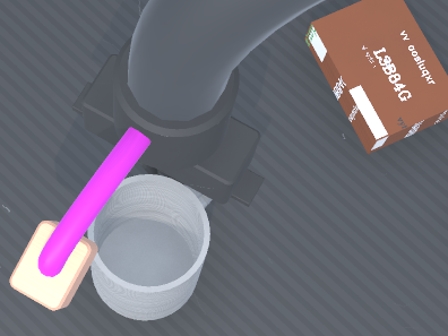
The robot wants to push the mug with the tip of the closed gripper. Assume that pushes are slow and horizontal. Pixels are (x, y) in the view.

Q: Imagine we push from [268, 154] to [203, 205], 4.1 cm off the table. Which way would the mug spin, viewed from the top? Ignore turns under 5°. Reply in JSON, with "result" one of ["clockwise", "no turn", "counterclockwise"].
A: {"result": "no turn"}

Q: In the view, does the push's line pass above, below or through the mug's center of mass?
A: Through it

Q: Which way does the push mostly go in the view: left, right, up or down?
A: left
